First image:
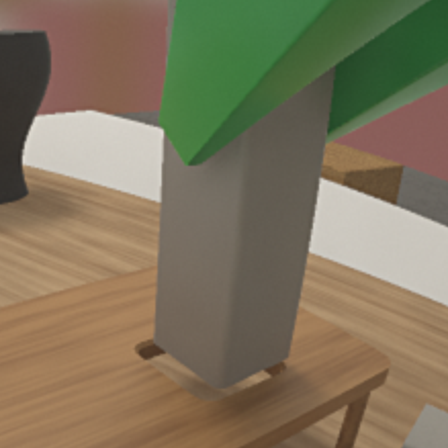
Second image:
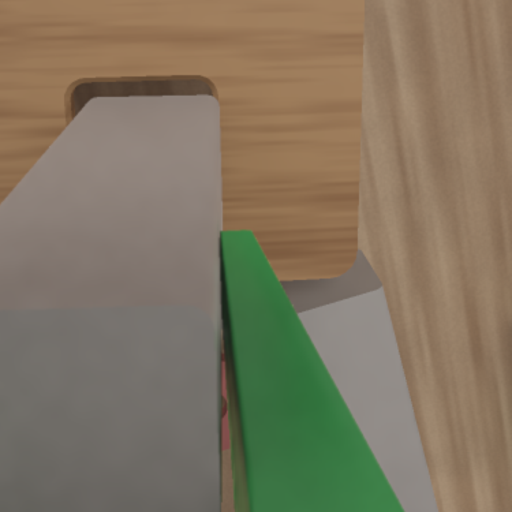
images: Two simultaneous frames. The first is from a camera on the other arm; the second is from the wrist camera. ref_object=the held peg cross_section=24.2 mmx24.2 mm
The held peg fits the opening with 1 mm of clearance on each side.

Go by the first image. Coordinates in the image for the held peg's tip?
[221, 347]
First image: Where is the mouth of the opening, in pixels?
[210, 356]
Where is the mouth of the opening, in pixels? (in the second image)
[145, 151]
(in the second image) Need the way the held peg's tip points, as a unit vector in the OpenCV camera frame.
[-0.04, -0.32, 0.95]
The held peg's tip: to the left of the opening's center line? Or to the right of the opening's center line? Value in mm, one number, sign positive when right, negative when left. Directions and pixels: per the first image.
2
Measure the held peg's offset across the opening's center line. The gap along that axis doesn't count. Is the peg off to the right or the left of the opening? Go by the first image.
It's off to the right.
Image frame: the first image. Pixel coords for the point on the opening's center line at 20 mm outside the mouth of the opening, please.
[220, 280]
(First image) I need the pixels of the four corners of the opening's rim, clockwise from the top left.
[133, 347], [213, 320], [287, 366], [207, 401]
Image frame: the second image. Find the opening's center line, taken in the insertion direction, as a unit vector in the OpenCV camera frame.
[-0.09, -0.28, 0.95]
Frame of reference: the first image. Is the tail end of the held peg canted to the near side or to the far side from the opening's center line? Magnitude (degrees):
3° to the near side
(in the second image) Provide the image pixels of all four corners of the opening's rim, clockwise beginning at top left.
[68, 83], [212, 79], [216, 214], [80, 219]
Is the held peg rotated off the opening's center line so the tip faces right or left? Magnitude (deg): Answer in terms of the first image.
1° right
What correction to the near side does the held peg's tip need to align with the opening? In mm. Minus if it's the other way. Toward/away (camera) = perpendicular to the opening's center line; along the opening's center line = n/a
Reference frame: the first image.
1
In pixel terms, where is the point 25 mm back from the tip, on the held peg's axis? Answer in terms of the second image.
[141, 207]
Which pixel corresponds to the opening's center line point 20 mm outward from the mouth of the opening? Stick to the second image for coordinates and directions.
[138, 181]
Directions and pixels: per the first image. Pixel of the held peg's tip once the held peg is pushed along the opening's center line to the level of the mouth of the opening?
[220, 356]
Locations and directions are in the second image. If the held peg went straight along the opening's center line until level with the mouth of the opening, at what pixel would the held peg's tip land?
[156, 156]
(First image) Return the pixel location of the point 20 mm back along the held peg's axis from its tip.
[230, 272]
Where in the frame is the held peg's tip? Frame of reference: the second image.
[155, 160]
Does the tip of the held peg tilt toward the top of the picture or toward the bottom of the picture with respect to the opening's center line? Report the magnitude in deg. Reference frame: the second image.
2° up
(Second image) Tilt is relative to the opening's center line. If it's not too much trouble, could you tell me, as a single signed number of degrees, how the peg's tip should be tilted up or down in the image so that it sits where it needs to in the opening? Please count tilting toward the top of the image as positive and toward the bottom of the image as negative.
-2°
